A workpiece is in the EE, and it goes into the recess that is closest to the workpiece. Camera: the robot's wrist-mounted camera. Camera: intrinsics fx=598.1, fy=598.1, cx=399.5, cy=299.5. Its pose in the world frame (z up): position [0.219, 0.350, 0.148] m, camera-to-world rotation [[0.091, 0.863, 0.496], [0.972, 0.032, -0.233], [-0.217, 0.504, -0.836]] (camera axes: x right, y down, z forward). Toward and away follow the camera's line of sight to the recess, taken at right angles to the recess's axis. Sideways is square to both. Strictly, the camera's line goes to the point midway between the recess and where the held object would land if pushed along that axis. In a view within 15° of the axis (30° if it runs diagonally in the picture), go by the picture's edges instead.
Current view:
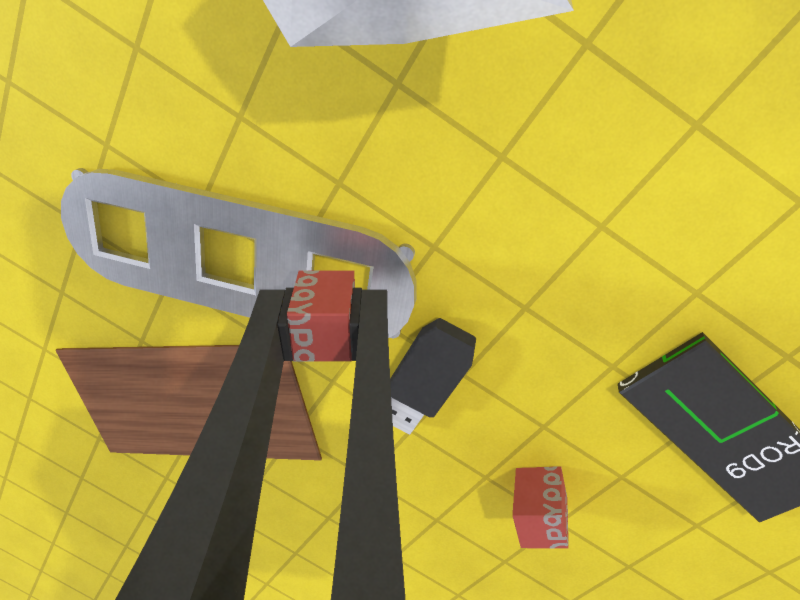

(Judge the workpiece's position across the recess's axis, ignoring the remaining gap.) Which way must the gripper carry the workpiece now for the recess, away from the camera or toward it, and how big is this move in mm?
Away from the camera, 3.3 mm.
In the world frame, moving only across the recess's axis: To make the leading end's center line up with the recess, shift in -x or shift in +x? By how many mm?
3.4 mm +x
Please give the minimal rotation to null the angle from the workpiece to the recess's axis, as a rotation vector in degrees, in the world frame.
[12, -4, 0]
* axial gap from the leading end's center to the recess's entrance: 9.1 mm
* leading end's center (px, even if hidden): (328, 293)
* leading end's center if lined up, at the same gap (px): (327, 303)
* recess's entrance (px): (337, 287)
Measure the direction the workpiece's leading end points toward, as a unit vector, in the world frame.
[-0.07, -0.21, -0.98]
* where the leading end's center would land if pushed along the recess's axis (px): (338, 277)
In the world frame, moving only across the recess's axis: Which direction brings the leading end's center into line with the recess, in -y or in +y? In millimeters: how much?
0.8 mm -y
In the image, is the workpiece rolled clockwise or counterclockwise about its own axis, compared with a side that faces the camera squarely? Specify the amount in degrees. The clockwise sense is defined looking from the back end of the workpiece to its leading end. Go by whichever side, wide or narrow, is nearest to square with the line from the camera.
12° counterclockwise
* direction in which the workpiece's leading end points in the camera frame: [0.00, -0.56, 0.83]
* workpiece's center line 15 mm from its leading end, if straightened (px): (309, 322)
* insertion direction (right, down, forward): [0.22, -0.50, 0.84]
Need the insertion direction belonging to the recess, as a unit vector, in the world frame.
[0.00, 0.00, -1.00]
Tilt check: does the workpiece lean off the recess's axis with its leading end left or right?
left
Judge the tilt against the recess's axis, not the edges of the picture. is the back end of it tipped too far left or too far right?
right
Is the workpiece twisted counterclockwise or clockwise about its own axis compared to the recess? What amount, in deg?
8° counterclockwise
